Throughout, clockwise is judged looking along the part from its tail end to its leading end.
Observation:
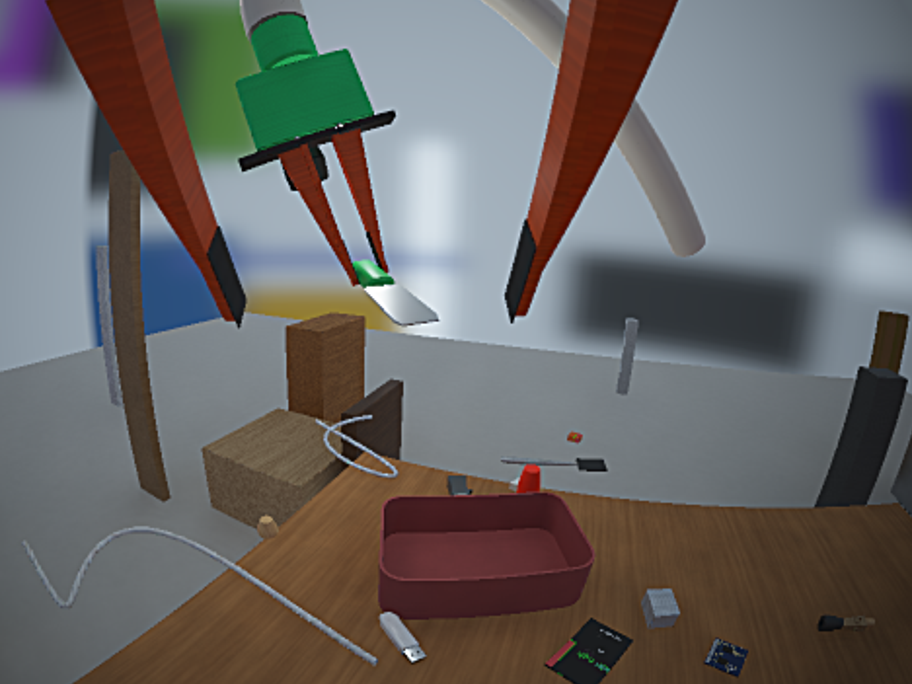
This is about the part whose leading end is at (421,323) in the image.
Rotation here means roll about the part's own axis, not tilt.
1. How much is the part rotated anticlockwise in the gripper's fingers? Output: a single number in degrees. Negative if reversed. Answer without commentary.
15.2
